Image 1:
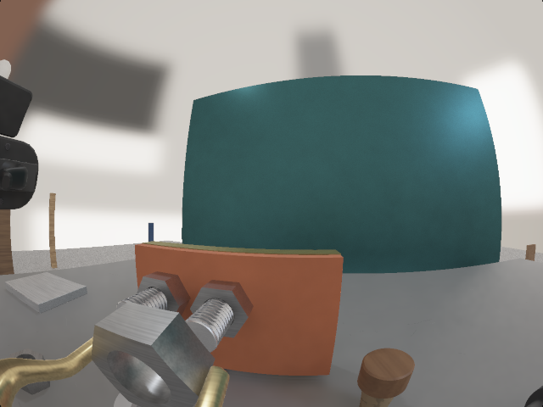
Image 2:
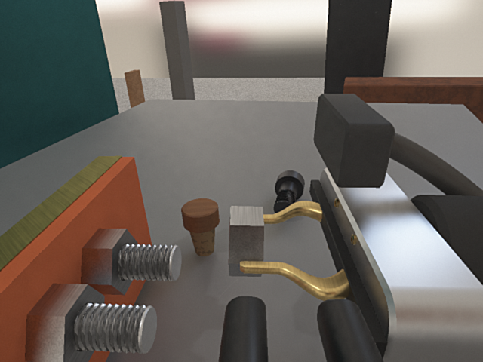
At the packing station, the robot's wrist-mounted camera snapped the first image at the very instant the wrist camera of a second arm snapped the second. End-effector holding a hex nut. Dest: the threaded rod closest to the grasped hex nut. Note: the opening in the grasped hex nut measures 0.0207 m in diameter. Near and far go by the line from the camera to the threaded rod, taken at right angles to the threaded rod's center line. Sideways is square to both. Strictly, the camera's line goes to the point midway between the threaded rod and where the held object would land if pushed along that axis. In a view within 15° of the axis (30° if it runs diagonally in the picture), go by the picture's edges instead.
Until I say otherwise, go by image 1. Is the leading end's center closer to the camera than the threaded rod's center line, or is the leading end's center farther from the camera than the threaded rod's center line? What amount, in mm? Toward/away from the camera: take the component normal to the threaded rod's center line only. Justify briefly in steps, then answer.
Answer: Image 1: leading end at (162, 347), threaded rod at (197, 338)
Image 2: leading end at (229, 240), threaded rod at (176, 263)
Let g be the gap along the axis, d the offset away from image 1's camera, and s the offset to the right in image 1
s ≈ -7.3 mm
In image 1 it looks 10.9 mm out along the axis: 0.67 g + 0.74 d + 0.04 s = 10.9
In image 2 it looks 27.0 mm out along the axis: 0.96 g + 0.29 s = 27.0
Solving: g = 30.3 mm, d = -12.3 mm
Final answer: 12.3 mm closer
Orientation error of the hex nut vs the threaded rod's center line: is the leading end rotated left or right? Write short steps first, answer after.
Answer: Leading end at (162, 347)
10 mm back along its center line: (148, 365)
If it were straight, that would be at (145, 362)
The difference has a component of 4.0 px right
At about 3.46 px/mm, that's 4.0 / 3.46 = 1.2 mm
Its rear end leans asin(1.2 / 10) = 7° that way, so its leading end points left
Final answer: left
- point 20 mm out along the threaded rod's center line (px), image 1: (177, 361)
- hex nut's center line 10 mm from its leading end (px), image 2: (248, 241)
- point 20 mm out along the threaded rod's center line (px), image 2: (212, 263)
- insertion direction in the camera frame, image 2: [-0.99, 0.00, 0.11]
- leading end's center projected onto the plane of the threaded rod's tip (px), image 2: (174, 239)
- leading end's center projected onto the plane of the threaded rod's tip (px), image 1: (198, 313)
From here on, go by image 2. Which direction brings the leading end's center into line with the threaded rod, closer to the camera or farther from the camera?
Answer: farther
